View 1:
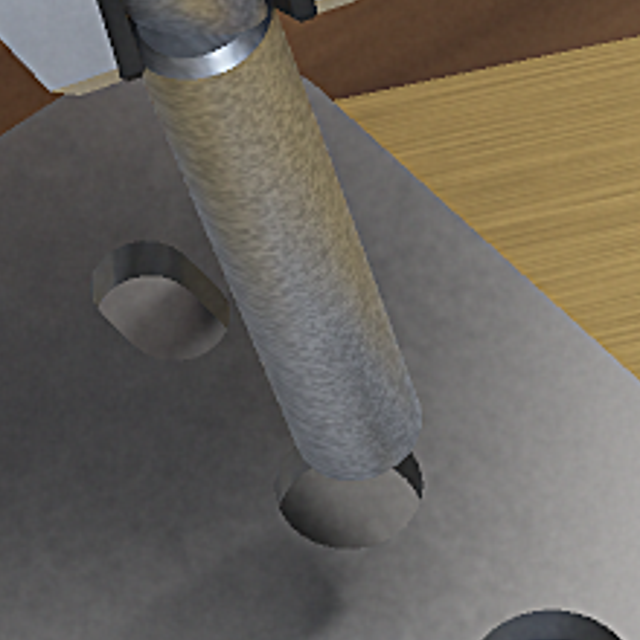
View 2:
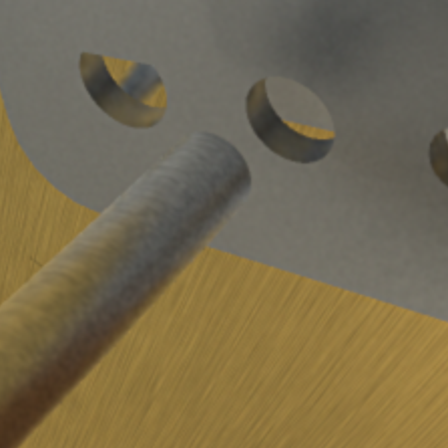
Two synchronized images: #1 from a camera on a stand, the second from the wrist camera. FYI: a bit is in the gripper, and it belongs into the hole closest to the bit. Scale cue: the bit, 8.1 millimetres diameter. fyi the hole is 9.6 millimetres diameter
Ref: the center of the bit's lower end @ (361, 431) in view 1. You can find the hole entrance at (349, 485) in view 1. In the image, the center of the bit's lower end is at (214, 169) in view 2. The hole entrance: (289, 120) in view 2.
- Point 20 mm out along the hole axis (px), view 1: (341, 310)
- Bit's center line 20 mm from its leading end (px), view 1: (292, 258)
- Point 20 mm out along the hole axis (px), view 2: (179, 251)
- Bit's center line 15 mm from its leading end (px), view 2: (131, 254)
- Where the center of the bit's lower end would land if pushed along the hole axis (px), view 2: (266, 108)
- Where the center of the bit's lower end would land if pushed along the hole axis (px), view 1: (364, 516)
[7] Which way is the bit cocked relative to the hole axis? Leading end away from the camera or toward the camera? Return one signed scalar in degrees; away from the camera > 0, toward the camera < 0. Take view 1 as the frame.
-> 1.8
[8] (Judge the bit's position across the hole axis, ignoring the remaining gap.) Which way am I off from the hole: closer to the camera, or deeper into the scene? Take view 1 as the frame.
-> Closer to the camera.
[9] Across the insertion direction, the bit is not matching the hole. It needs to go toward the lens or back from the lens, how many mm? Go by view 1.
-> Back from the lens, 2.4 mm.
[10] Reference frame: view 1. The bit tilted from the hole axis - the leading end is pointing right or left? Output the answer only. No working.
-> Right
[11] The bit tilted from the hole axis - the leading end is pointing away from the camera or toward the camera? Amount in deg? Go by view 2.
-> Away, 10.4°
